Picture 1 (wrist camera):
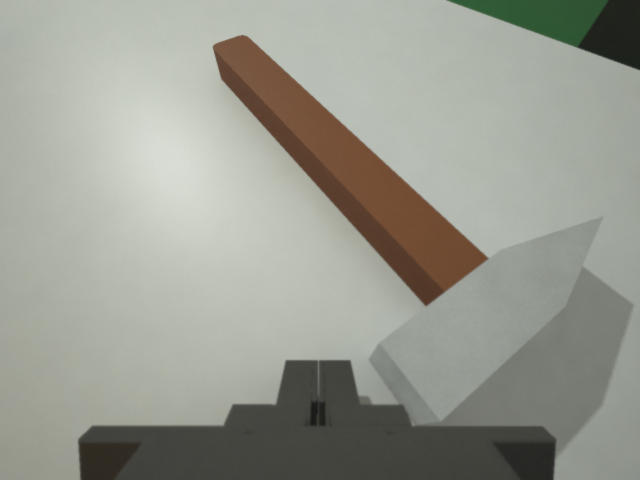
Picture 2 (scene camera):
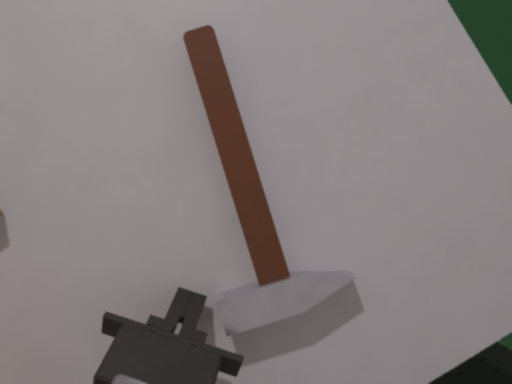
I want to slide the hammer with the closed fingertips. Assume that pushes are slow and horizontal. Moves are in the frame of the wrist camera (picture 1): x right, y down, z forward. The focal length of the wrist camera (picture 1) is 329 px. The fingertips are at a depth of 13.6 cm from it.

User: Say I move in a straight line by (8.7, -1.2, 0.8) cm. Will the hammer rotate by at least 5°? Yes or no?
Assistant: Yes
